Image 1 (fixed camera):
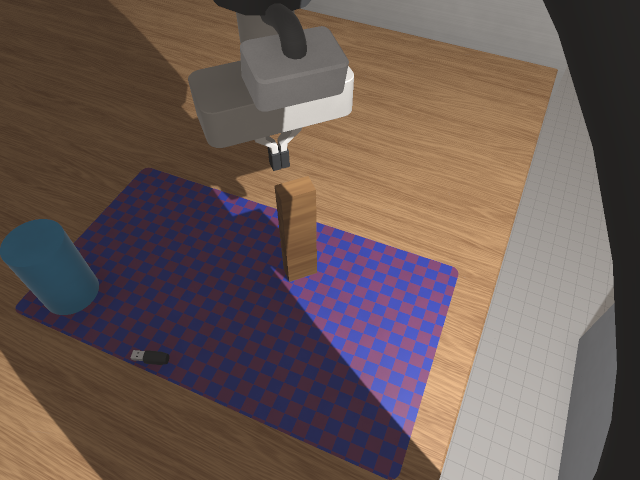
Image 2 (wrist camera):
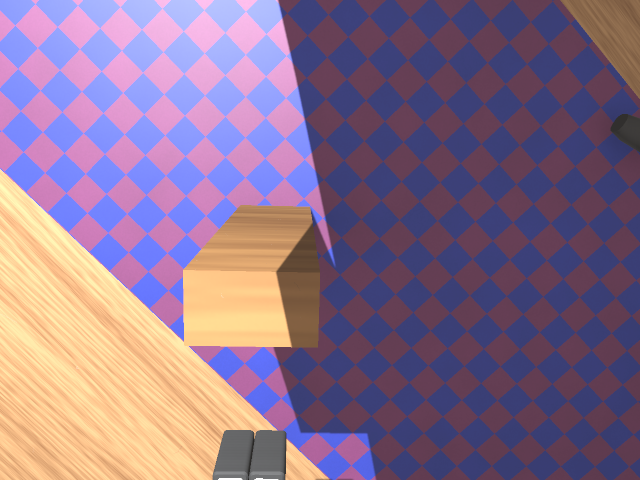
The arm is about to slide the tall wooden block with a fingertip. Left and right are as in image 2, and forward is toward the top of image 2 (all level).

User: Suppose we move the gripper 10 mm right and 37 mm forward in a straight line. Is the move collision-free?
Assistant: No
